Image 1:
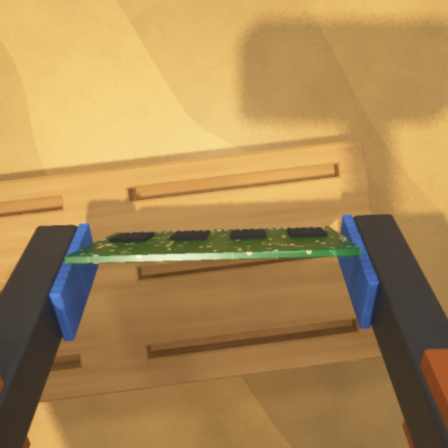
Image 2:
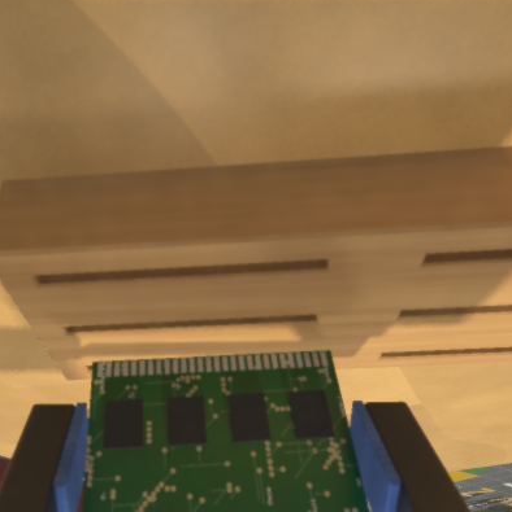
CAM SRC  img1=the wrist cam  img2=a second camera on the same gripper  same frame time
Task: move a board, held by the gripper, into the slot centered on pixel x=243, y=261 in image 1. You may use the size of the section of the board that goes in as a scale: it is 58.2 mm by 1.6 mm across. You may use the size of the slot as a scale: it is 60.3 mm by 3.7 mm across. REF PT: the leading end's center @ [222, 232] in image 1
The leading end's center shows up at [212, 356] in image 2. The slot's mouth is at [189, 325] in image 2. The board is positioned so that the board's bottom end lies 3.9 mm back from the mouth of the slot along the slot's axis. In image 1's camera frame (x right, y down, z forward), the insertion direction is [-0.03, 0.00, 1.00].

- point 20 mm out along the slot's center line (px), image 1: [246, 278]
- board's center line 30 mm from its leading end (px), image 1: [214, 250]
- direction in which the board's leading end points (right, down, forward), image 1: [0.01, 0.01, 1.00]
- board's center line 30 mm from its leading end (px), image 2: [224, 494]
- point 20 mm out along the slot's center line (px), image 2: [190, 411]
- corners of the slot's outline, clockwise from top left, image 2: [62, 327], [319, 315], [317, 322], [66, 334]
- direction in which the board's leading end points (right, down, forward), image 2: [-0.05, -0.76, 0.65]
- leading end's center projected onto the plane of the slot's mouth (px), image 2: [211, 342]
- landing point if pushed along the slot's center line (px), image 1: [222, 230]
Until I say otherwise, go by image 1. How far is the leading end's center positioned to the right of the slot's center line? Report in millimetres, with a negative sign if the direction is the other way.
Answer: -5.8
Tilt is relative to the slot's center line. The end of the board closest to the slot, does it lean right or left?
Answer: It leans right.
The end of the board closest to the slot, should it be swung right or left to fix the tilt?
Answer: It should be swung left.
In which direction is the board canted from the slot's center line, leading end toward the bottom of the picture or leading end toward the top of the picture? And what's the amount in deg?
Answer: down, 1°
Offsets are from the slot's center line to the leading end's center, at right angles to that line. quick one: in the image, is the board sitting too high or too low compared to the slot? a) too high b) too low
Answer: a
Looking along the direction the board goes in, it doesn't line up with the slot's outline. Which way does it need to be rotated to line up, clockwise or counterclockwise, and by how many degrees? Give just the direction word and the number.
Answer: counterclockwise 5
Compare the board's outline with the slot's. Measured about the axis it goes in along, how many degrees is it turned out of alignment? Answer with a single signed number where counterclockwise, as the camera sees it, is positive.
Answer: -5 degrees
